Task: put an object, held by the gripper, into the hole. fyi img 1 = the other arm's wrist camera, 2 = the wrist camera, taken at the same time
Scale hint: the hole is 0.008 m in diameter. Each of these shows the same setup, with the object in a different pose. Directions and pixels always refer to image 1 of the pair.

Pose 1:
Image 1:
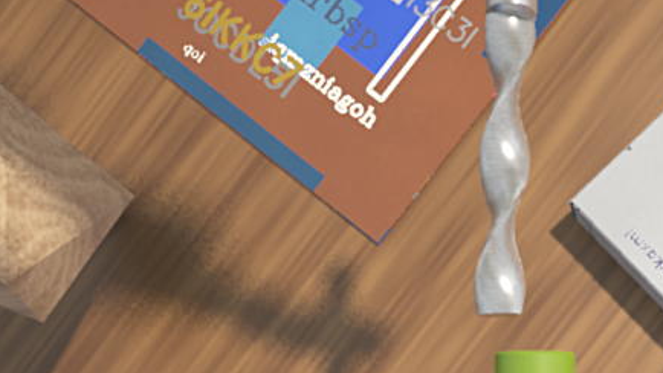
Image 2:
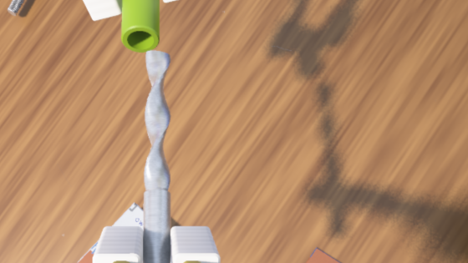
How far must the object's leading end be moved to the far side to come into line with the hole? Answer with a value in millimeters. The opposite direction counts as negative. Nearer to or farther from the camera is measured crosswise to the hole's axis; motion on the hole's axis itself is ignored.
-1.5
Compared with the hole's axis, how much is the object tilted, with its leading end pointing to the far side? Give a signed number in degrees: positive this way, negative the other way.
-5
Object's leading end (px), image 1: [498, 314]
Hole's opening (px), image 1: [534, 351]
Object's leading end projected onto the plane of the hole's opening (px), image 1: [498, 352]

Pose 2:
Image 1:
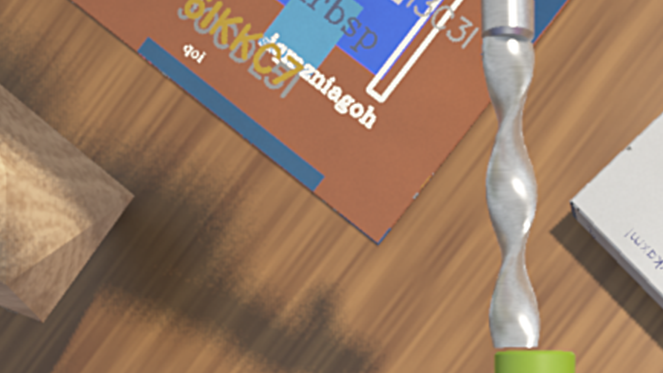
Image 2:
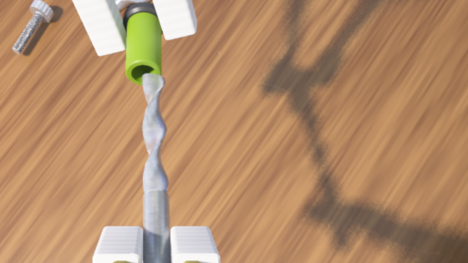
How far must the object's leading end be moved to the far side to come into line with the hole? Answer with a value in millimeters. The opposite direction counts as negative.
-1.8
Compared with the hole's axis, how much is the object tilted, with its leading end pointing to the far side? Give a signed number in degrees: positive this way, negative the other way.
1
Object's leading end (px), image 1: [515, 347]
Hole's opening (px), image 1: [534, 351]
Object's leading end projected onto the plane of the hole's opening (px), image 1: [515, 352]

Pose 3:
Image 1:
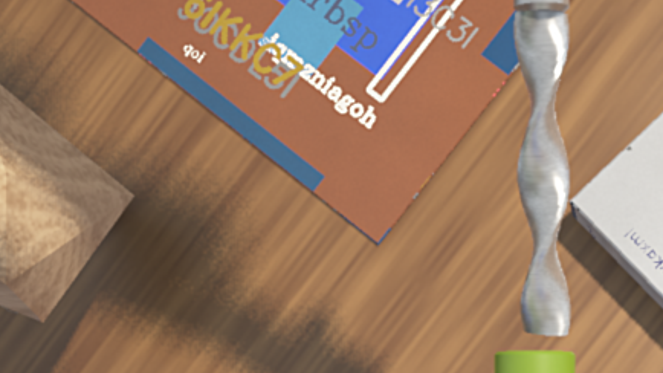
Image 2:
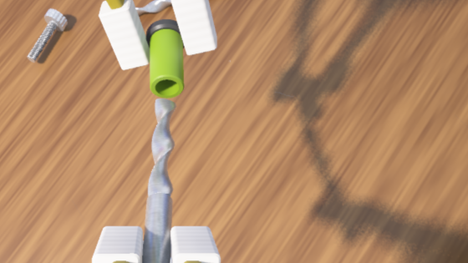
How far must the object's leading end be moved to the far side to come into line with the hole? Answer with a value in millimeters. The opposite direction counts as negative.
-4.0
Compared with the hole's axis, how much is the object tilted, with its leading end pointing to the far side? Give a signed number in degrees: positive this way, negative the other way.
13
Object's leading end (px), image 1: [545, 332]
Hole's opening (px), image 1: [534, 351]
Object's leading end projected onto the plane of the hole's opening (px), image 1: [545, 352]

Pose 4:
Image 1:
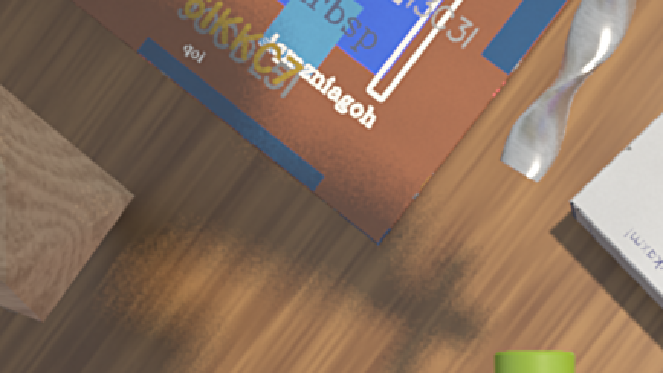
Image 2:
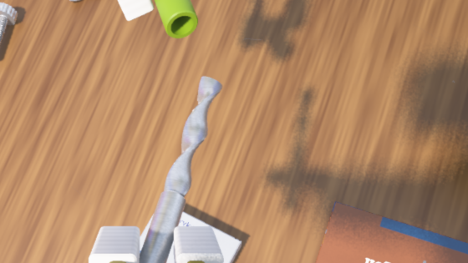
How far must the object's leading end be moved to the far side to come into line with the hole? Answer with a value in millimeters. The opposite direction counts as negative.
-0.9
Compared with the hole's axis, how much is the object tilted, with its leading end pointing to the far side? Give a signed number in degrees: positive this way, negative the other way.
11
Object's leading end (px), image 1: [518, 171]
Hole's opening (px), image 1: [534, 351]
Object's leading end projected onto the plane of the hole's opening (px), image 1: [518, 352]

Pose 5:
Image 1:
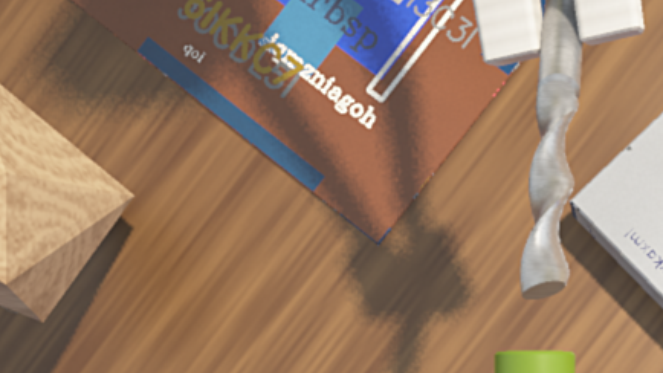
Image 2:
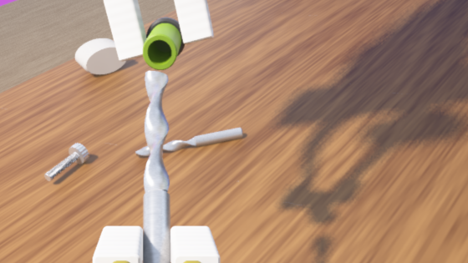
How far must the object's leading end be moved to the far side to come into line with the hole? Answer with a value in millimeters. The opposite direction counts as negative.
-4.6
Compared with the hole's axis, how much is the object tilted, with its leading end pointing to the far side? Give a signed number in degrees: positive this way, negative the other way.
-33
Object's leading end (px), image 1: [543, 290]
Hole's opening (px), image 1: [534, 351]
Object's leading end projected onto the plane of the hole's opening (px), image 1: [543, 352]
